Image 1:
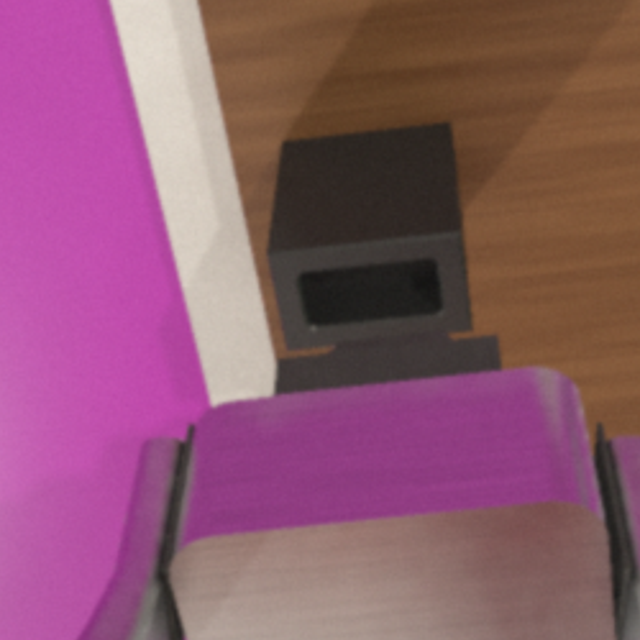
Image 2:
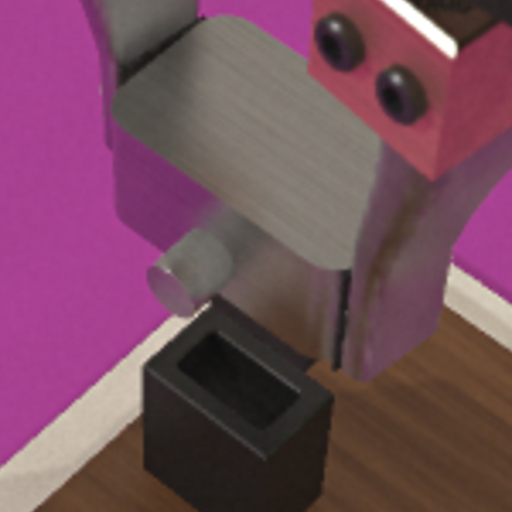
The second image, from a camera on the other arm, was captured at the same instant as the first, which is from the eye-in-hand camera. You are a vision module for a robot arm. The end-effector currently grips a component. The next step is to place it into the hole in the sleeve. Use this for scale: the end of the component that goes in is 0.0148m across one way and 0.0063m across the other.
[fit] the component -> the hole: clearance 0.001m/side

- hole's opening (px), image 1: [371, 295]
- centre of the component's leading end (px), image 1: [393, 353]
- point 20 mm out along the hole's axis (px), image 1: [369, 403]
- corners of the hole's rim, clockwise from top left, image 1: [297, 274], [436, 259], [444, 314], [308, 329]
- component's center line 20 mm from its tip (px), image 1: [395, 479]
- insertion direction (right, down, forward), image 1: [-0.01, -0.48, 0.87]
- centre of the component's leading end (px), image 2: [264, 324]
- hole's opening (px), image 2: [237, 378]
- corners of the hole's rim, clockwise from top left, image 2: [173, 363], [212, 328], [302, 393], [263, 430]
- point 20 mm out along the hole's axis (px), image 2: [242, 291]
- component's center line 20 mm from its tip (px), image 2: [271, 229]
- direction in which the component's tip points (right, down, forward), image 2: [-0.02, 0.46, 0.89]
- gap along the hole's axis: 13.8 mm
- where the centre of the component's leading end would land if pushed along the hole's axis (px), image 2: [260, 382]
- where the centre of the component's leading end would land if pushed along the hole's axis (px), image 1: [393, 281]

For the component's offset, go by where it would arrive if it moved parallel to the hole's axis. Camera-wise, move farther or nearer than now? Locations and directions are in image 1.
Farther

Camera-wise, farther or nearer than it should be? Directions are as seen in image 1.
Nearer

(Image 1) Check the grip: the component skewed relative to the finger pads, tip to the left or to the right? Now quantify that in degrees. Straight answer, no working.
0°

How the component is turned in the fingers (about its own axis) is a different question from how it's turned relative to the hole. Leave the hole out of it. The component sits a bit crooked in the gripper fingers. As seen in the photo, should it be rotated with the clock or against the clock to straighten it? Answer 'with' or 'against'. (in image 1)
with

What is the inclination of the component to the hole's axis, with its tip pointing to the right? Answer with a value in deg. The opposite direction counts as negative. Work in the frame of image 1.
0

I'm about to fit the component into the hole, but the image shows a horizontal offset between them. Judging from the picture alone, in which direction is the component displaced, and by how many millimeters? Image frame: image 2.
Right, 3.2 mm.

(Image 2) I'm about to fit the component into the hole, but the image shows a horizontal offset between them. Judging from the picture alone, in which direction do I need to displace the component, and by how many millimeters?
Left, 3.2 mm.
